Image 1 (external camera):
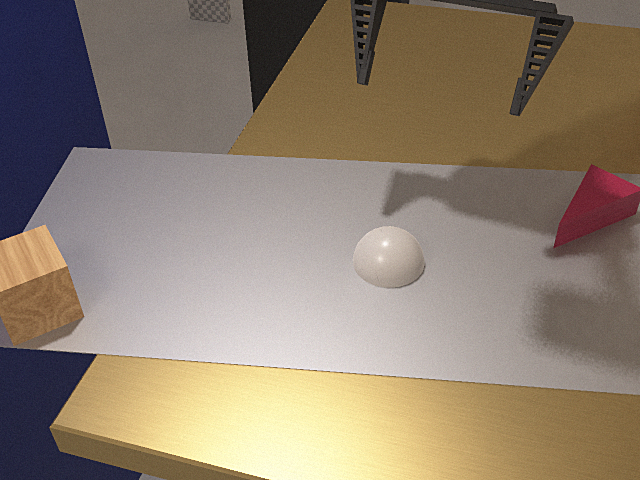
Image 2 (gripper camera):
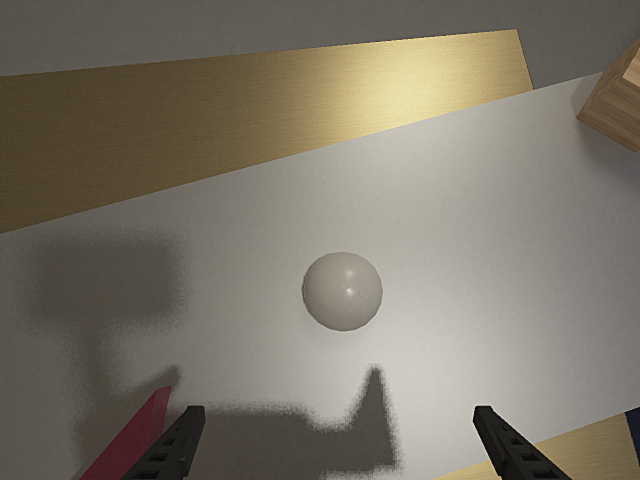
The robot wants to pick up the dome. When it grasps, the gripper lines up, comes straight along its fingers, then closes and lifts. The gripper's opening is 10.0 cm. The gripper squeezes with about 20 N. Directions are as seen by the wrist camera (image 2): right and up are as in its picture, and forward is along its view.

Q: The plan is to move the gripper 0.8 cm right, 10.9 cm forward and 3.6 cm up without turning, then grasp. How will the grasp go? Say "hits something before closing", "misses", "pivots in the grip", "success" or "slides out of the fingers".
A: success

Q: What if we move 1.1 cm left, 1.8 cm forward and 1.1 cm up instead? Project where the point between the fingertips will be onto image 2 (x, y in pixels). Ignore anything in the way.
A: [311, 368]

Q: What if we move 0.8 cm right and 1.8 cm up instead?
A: [360, 366]
